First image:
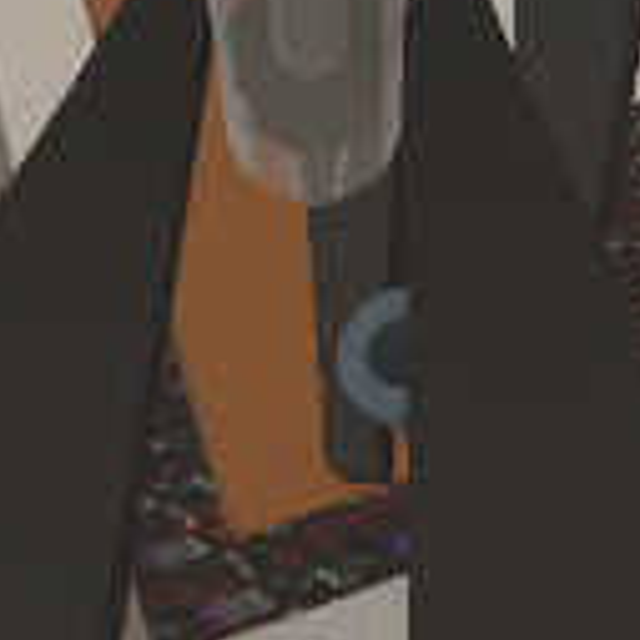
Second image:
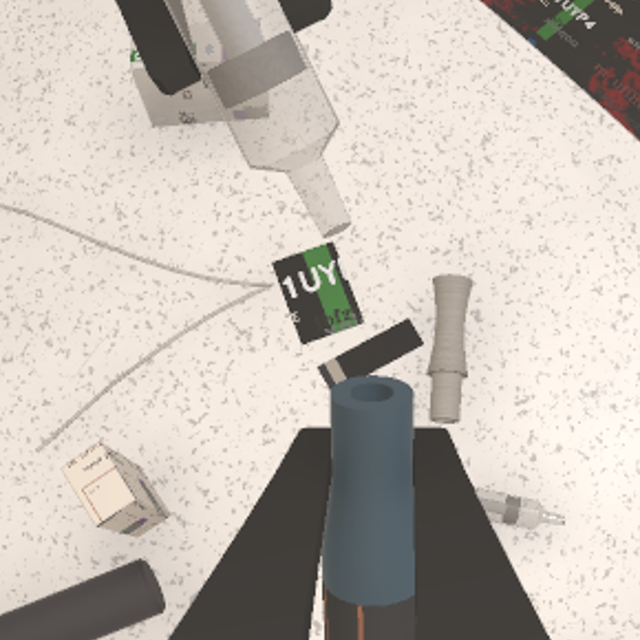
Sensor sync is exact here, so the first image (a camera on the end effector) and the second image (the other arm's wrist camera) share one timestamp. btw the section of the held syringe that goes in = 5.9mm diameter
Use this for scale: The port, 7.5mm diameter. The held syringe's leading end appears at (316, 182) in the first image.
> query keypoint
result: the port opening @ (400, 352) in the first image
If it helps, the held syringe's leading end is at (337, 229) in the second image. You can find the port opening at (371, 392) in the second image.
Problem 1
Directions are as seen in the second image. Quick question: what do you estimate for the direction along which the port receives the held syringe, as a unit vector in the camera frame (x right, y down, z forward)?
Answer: [0.00, 0.93, 0.36]
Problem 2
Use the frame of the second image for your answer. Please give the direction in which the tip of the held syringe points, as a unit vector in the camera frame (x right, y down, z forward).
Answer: [0.42, 0.84, 0.34]
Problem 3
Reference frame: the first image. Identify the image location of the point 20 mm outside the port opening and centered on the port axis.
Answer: (311, 291)
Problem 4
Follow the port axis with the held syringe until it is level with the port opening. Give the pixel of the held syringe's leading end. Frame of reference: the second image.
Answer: (341, 410)
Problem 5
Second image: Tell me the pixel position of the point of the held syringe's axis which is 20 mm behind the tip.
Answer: (276, 108)
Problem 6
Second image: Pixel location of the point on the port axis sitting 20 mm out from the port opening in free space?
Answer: (370, 276)
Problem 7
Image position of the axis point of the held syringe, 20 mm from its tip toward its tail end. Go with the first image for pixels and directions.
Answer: (312, 92)
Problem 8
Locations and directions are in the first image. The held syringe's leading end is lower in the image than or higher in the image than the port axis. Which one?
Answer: Higher
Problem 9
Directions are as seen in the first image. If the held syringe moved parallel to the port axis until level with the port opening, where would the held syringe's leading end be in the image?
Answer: (446, 283)
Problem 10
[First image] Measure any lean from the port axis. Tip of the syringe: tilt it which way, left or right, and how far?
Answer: 25° to the right
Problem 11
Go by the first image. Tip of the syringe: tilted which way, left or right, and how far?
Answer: 25° to the left
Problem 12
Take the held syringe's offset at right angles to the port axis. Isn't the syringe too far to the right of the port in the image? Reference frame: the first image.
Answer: Yes
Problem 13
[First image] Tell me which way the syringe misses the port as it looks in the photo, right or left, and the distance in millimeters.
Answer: Right, 5.0 millimeters
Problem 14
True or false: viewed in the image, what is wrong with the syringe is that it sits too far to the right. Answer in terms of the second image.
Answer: False
